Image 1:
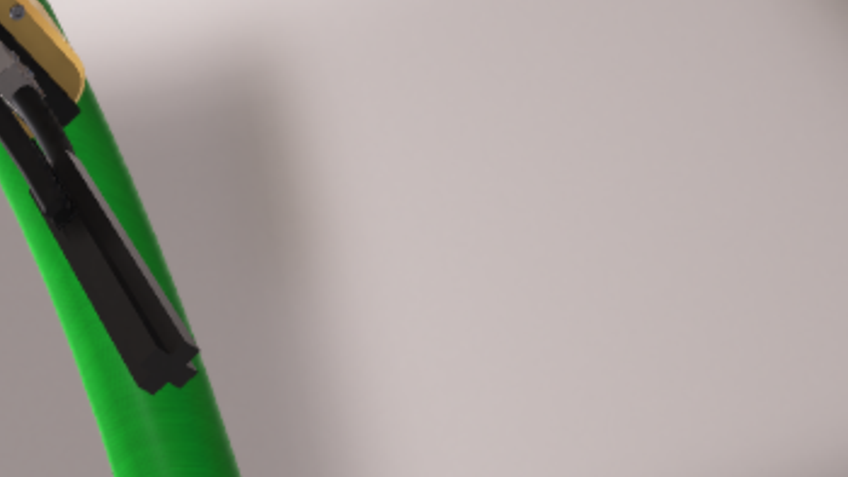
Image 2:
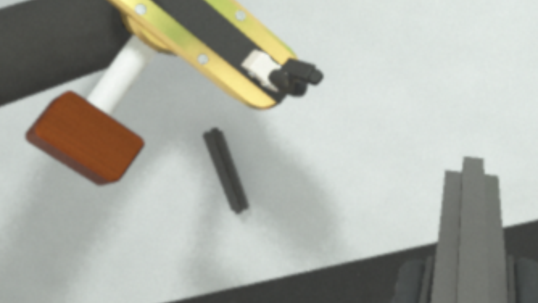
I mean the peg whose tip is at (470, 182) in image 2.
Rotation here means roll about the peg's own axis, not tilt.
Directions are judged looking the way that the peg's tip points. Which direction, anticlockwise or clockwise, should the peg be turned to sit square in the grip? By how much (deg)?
8 degrees anticlockwise
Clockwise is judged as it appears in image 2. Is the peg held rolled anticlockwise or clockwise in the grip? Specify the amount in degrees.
8 degrees clockwise
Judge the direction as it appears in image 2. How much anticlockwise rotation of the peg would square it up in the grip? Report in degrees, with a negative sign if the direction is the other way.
8
